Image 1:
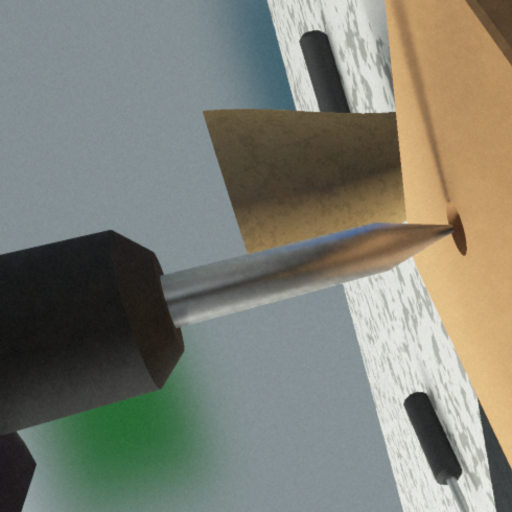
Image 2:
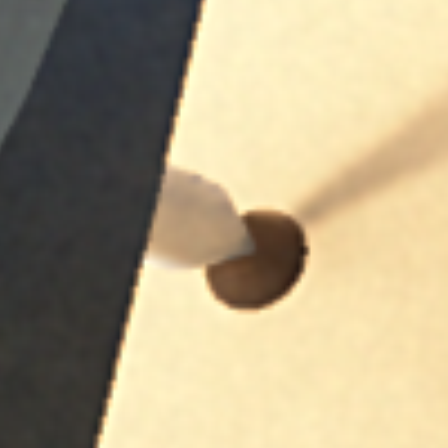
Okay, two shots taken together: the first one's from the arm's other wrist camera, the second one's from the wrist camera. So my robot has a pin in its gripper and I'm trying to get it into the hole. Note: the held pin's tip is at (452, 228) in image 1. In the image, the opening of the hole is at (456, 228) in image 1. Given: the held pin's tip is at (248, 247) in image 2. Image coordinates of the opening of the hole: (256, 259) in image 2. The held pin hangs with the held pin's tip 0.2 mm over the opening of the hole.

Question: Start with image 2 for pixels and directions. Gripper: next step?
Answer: It's lined up and straight, so slide it straight in.
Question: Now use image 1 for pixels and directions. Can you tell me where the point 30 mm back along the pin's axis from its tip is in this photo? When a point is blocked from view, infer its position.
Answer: (9, 343)
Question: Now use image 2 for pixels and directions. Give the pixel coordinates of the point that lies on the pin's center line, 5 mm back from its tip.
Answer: (194, 226)
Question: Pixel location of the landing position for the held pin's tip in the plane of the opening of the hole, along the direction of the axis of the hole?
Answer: (249, 248)
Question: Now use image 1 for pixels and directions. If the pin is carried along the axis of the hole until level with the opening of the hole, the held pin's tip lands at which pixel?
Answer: (454, 227)
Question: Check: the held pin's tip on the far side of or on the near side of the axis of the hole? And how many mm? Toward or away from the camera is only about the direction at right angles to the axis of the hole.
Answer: far side, 0.6 mm
